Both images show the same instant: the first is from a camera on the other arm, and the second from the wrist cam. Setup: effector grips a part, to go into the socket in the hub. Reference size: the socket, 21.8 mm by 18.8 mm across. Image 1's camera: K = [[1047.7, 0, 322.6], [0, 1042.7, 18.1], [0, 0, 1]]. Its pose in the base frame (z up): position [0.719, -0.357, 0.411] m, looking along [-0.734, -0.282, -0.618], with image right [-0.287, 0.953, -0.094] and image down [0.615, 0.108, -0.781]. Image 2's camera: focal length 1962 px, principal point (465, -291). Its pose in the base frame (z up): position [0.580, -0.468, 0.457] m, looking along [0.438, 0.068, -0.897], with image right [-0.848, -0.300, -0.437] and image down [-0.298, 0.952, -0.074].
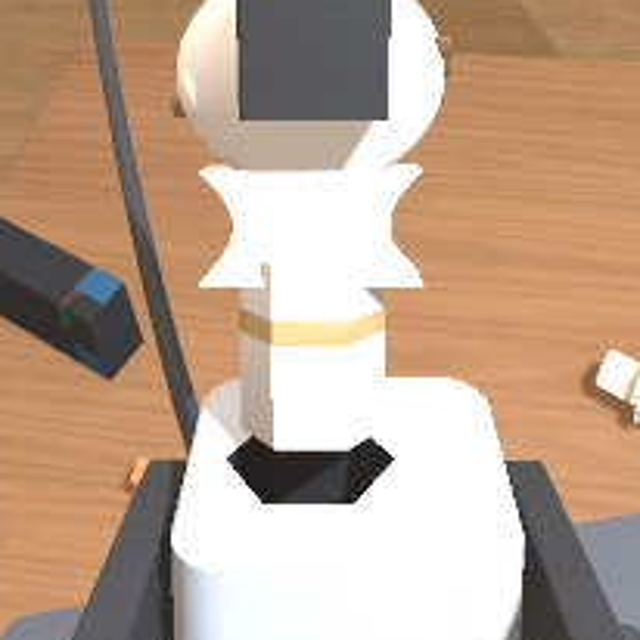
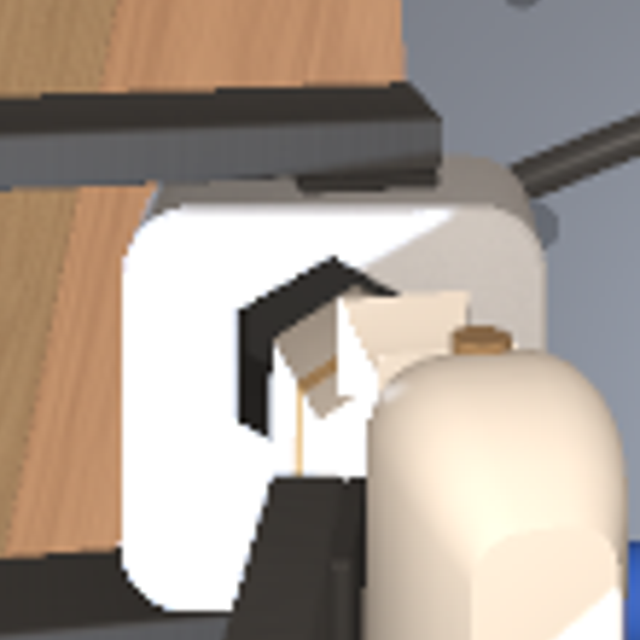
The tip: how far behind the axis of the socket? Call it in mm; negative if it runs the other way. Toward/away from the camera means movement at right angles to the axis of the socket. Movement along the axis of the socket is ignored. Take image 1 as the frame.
2.1
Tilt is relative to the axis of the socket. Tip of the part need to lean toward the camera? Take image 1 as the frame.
No
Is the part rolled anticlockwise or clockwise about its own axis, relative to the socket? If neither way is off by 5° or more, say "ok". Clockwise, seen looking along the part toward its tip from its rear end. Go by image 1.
ok
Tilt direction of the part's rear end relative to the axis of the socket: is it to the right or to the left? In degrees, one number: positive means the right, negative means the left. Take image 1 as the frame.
0.1
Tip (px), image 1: (312, 429)
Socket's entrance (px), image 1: (310, 458)
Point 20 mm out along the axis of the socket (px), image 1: (309, 311)
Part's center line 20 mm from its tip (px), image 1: (312, 273)
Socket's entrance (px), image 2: (330, 365)
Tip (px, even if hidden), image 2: (352, 378)
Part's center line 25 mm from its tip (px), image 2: (418, 479)
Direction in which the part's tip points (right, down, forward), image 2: [-0.28, -0.02, 0.96]
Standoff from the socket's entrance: 2.8 mm
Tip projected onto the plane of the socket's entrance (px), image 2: (352, 368)
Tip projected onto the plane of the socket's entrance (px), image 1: (313, 449)
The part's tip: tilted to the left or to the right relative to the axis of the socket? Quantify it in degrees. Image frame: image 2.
13.3° left
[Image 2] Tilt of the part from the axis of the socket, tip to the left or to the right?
Left
